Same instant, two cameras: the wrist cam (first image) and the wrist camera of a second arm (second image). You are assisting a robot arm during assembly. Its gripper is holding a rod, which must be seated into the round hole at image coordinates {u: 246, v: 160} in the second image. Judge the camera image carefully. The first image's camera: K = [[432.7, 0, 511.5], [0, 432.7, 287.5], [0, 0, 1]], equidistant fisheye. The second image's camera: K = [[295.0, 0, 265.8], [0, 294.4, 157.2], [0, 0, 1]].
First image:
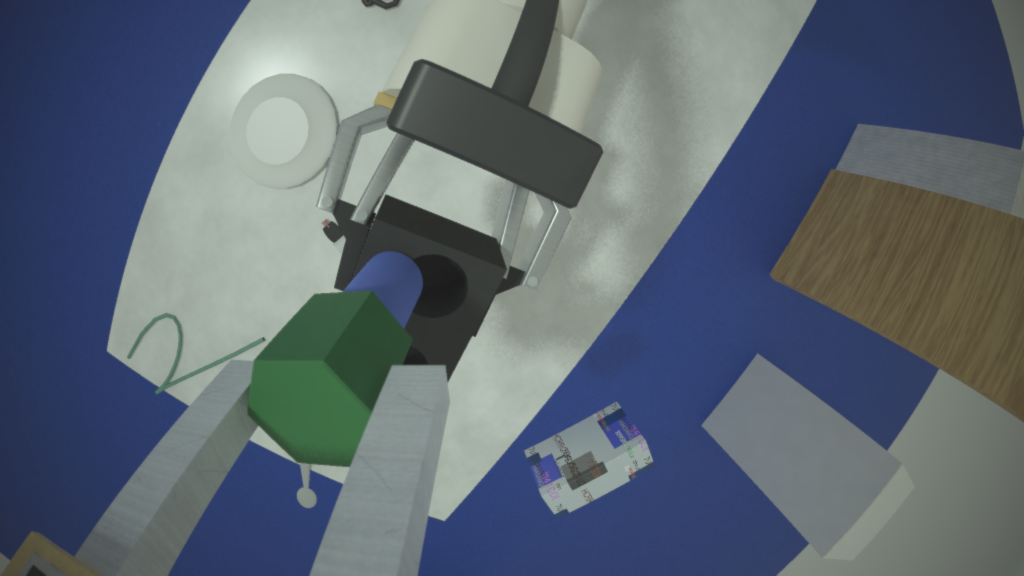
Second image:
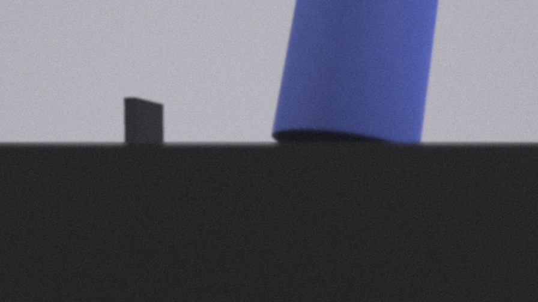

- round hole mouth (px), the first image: (432, 287)
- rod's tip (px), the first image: (392, 280)
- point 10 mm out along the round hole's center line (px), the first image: (432, 300)
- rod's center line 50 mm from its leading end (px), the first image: (343, 357)
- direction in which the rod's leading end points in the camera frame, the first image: [0.01, -0.40, 0.92]
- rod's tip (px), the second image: (340, 147)
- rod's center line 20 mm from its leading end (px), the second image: (359, 27)
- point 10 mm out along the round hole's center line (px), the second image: (246, 94)
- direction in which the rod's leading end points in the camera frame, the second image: [-0.18, 0.98, -0.11]
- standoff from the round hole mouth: 2.1 mm
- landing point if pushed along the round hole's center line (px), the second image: (340, 161)
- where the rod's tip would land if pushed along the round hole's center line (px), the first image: (393, 278)
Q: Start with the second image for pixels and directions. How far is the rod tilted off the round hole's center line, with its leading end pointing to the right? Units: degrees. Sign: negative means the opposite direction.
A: -10
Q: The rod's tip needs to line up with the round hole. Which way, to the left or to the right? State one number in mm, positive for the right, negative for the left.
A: -14.2
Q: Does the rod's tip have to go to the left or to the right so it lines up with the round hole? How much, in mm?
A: left, 14.2 mm
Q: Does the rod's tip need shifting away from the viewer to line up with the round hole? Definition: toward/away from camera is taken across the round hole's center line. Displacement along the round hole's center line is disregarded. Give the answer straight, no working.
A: no
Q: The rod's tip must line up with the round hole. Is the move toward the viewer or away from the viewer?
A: toward
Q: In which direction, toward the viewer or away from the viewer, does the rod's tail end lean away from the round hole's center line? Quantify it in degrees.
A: away, 1°
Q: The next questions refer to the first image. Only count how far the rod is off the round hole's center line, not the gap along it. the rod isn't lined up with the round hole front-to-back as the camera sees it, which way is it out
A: forward, toward the camera
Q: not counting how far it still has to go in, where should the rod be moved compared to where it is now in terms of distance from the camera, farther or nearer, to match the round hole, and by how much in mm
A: farther, 2.0 mm
